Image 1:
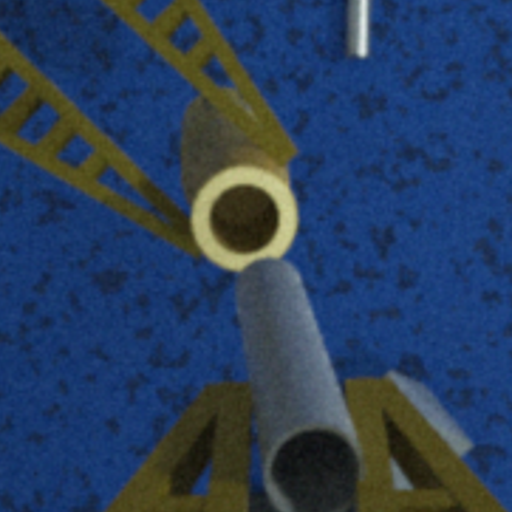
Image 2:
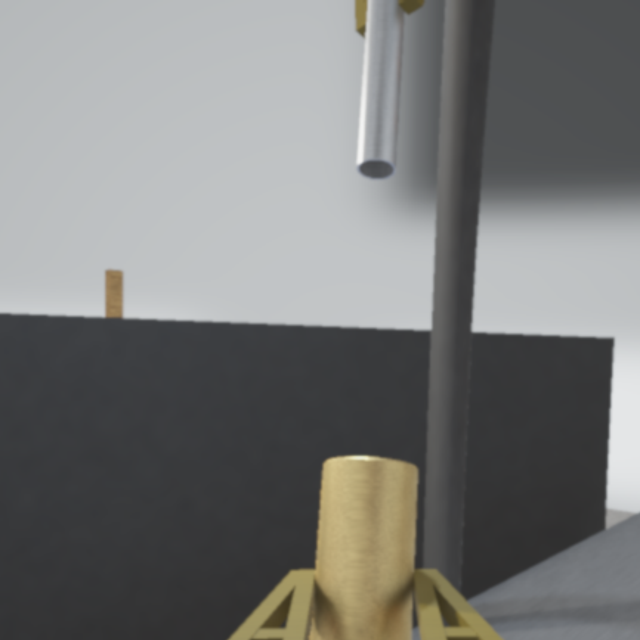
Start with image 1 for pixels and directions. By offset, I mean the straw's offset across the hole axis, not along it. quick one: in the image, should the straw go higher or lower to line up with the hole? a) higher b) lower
b
